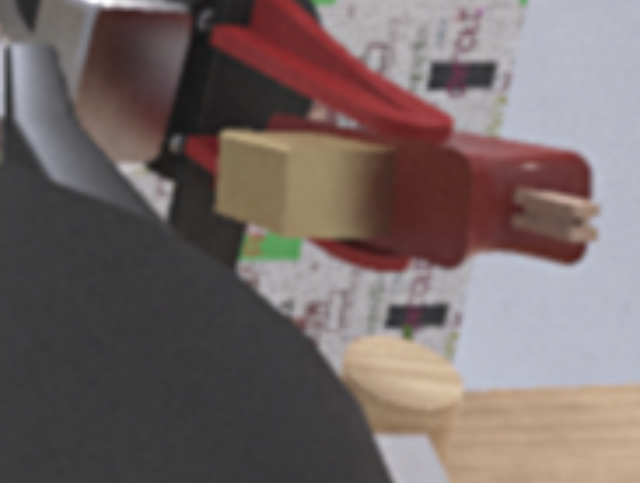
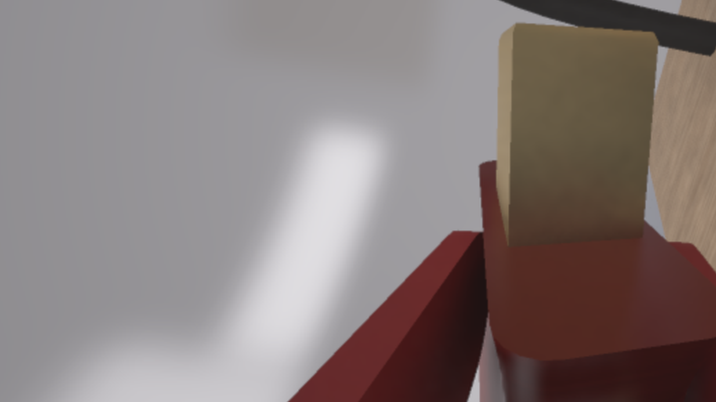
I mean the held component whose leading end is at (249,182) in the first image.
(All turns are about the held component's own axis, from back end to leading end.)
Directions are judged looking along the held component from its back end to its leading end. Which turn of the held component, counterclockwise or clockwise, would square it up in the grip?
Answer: Counterclockwise
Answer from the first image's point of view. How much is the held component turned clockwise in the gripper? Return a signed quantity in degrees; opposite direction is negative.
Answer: -15
